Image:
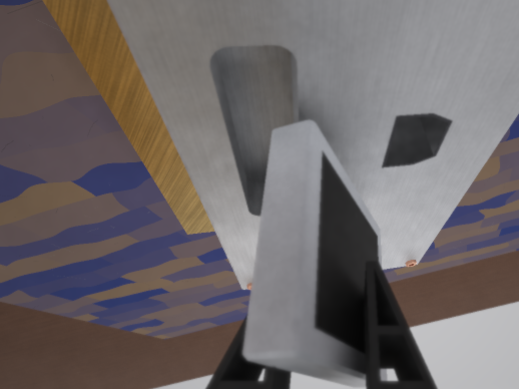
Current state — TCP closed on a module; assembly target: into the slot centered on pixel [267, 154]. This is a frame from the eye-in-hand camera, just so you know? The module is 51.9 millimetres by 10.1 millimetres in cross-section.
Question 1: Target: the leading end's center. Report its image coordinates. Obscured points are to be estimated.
(336, 188)
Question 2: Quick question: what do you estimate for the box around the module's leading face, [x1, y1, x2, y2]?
[275, 119, 378, 232]
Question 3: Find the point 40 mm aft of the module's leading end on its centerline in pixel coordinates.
(334, 344)
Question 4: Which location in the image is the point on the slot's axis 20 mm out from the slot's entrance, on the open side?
(275, 226)
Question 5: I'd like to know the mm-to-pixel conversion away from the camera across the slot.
2.8
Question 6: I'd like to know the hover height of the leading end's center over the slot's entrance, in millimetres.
5.4 mm
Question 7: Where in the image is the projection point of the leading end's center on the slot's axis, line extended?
(269, 172)
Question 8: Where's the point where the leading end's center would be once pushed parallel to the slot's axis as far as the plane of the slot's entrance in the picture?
(333, 172)
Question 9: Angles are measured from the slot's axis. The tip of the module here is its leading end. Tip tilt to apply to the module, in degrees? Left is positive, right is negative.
+10.9°
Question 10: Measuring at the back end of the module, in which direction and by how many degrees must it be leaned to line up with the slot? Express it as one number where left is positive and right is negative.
-10.9°
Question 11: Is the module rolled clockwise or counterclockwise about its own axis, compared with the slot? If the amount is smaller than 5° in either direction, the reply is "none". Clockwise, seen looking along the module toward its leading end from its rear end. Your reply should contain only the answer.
Counterclockwise
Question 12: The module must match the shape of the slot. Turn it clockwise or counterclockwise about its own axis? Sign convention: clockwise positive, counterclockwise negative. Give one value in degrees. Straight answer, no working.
+25.6
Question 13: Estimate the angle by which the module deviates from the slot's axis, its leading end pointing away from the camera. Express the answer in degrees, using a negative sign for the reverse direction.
+0.5
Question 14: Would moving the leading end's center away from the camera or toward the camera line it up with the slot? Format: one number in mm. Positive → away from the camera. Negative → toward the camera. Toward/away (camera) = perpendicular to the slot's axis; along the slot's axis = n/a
-11.1
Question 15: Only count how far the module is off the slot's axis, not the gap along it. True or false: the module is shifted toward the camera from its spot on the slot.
False
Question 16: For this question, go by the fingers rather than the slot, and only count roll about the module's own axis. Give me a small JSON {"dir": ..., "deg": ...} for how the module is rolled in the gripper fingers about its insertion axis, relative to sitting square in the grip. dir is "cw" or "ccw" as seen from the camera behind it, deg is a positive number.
{"dir": "ccw", "deg": 19.9}
